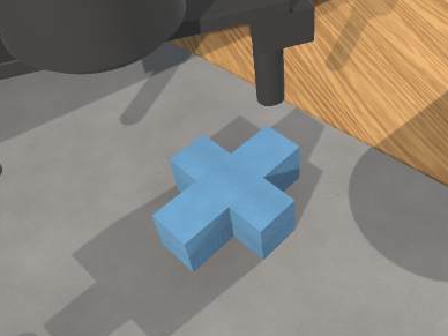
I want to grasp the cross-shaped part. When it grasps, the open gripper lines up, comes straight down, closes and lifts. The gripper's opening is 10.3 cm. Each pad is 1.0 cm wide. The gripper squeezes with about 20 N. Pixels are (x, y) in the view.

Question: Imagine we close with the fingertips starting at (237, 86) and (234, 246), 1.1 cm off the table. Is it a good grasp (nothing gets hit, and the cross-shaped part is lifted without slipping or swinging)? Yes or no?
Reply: Yes
